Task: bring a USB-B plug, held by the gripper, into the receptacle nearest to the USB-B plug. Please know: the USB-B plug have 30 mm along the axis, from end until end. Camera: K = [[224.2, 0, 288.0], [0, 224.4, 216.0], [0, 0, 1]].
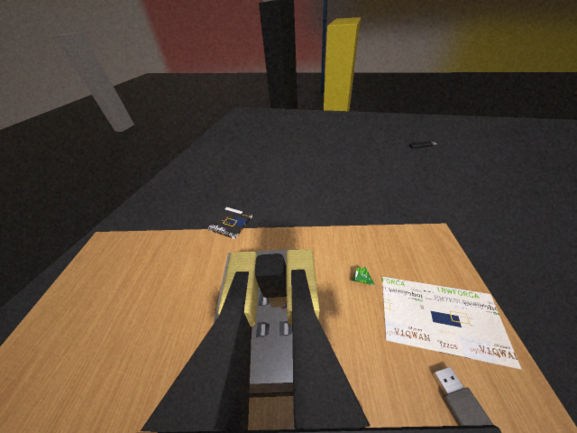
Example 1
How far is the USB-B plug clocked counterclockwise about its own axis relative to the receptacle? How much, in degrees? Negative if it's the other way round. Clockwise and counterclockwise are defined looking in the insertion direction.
0

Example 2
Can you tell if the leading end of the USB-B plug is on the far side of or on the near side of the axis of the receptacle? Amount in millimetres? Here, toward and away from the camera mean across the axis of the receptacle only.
near side, 0.8 mm

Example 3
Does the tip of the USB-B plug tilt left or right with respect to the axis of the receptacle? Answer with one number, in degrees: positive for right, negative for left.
2

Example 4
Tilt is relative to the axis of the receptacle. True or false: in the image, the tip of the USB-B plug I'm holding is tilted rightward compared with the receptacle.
True

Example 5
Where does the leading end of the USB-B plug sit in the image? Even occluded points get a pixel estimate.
[279, 299]

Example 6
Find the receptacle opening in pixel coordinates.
[285, 328]

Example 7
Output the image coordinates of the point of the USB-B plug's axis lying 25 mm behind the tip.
[271, 271]

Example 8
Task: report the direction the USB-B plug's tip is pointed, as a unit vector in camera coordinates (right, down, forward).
[0.10, 0.70, 0.71]

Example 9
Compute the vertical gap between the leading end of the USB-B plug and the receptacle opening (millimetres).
41.3 mm

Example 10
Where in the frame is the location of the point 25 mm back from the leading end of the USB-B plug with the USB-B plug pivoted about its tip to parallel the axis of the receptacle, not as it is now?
[273, 270]

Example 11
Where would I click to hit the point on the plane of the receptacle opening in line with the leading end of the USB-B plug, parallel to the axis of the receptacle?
[285, 329]

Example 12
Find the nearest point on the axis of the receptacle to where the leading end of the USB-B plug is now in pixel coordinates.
[279, 297]
